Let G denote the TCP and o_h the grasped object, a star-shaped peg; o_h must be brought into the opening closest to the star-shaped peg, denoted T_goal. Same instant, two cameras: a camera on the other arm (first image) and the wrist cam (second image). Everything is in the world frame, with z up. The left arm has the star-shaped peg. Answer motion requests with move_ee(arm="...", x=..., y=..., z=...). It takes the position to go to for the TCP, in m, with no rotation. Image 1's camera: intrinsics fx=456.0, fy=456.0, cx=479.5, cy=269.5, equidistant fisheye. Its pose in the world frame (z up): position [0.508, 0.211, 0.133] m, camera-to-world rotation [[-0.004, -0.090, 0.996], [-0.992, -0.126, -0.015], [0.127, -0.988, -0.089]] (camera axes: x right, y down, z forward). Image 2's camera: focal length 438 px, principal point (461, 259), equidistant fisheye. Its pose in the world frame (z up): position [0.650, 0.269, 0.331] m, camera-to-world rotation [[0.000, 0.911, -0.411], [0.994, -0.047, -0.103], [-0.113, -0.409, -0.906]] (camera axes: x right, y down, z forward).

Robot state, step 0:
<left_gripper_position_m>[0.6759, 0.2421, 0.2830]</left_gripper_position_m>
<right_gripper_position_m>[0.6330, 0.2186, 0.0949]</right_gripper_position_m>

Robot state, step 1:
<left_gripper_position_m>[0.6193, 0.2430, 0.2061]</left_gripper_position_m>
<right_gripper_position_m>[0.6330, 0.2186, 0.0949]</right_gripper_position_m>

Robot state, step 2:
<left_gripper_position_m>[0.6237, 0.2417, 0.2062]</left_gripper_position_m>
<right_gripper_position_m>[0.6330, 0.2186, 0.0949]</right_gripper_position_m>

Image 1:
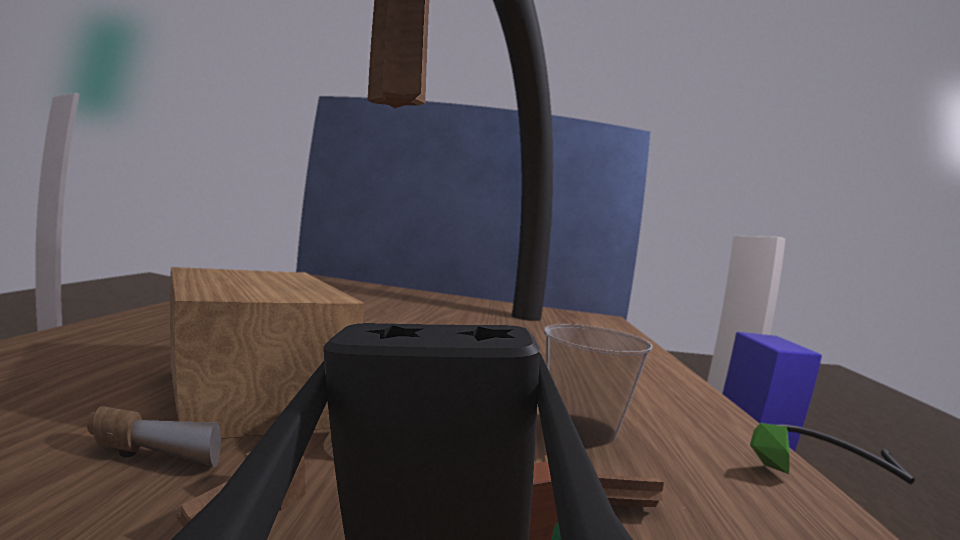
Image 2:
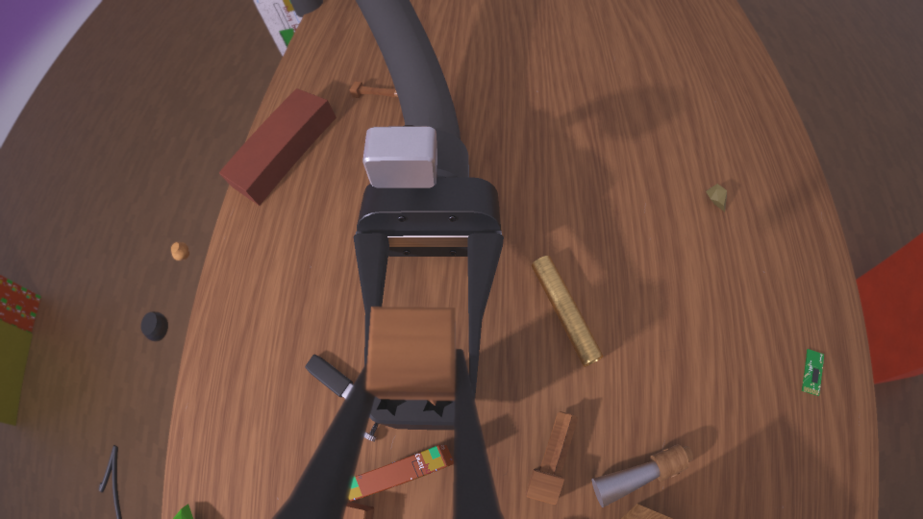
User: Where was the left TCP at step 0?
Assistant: [0.6759, 0.2421, 0.2830]

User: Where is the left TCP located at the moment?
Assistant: [0.6237, 0.2417, 0.2062]

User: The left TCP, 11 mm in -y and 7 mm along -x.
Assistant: move_ee(arm="left", x=0.6167, y=0.2307, z=0.2062)
